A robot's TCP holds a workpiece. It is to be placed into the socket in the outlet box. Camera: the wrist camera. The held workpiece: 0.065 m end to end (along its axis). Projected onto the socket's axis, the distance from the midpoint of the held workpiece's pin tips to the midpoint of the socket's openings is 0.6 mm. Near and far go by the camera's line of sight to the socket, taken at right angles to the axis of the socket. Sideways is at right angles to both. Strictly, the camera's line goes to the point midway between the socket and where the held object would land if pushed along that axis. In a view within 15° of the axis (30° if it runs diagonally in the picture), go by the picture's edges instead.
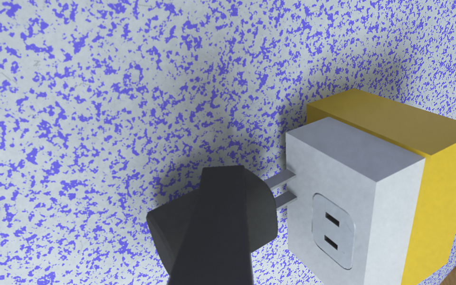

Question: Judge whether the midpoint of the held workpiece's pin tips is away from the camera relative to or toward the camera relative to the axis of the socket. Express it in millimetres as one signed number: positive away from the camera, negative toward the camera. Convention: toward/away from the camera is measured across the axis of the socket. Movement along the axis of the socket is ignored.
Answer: +9

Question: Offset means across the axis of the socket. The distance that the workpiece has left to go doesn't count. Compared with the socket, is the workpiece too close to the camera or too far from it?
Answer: Too far

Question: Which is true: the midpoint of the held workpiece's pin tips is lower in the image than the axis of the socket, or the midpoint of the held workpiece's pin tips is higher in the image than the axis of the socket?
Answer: Higher

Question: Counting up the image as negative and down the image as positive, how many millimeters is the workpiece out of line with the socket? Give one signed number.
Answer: -25 mm

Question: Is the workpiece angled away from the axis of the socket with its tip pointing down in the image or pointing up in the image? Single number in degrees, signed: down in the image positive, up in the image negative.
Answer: -4

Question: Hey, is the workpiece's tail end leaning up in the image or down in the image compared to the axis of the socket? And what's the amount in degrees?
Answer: Down, 4°
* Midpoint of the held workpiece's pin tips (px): (292, 183)
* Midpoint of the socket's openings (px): (331, 231)
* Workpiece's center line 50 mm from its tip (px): (197, 235)
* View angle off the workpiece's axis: 60°
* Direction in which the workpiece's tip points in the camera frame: [0.84, -0.37, 0.39]
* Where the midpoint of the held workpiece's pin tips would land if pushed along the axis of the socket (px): (293, 183)
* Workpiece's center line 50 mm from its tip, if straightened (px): (194, 227)
